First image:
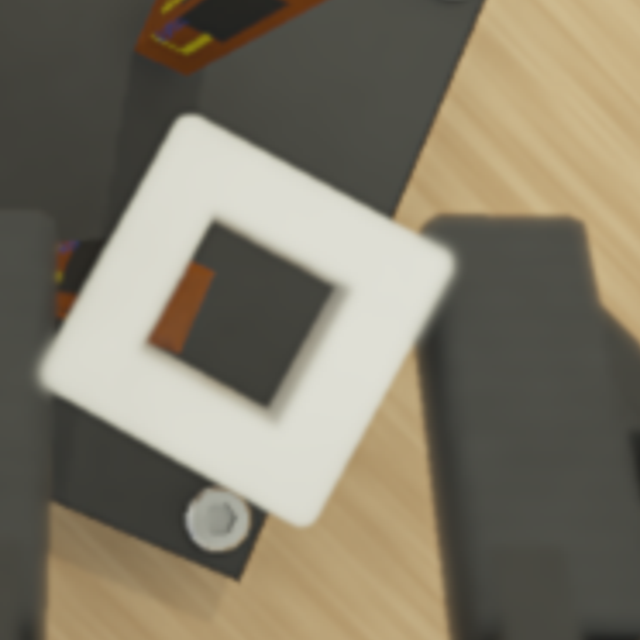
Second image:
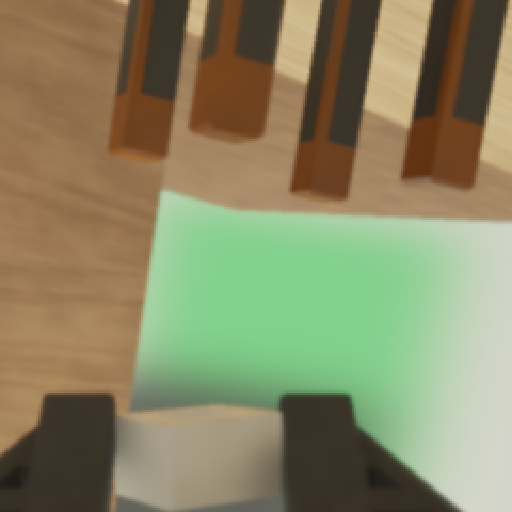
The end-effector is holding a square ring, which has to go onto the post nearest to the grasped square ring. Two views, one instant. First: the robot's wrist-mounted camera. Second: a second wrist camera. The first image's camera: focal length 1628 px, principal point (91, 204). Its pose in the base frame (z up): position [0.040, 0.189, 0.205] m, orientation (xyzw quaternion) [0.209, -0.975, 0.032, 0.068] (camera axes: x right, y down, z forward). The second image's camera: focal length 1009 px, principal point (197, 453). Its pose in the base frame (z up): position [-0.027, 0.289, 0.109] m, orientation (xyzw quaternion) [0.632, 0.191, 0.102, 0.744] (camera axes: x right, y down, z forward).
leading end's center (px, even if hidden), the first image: (239, 314)
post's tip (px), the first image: (158, 294)
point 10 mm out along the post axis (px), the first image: (186, 298)
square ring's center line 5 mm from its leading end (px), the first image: (242, 316)
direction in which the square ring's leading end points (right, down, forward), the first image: [0.06, 0.04, 1.00]
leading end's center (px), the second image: (194, 413)
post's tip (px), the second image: (224, 136)
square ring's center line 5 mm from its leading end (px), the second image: (196, 456)
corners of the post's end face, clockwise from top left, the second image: (193, 134), (212, 128), (256, 139), (235, 144)
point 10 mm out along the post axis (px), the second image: (210, 227)
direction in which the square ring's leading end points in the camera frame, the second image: [-0.05, -0.99, -0.14]
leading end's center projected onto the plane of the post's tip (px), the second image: (238, 138)
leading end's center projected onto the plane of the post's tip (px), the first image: (138, 300)

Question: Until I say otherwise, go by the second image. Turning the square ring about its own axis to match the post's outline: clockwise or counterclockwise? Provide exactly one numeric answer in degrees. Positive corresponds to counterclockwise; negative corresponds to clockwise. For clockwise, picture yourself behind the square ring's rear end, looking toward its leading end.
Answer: 5

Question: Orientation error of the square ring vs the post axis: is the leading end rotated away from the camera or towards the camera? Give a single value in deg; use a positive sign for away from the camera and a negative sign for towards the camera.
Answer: 0

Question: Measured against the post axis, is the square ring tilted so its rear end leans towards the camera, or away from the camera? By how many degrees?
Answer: 0°

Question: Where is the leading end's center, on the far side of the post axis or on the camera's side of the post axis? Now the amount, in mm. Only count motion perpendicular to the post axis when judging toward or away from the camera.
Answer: camera's side, 0.4 mm

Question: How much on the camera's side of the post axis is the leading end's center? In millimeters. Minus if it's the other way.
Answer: 0.4

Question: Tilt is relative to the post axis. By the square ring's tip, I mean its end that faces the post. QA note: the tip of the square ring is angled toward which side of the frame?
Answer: Left

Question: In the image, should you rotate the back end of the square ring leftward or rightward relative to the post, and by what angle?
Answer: Leftward, 12°

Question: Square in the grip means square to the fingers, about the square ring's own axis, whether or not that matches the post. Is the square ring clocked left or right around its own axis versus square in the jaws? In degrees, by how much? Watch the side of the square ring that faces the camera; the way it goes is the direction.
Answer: right, 28°

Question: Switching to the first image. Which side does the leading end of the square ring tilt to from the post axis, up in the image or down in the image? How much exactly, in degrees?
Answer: 0°
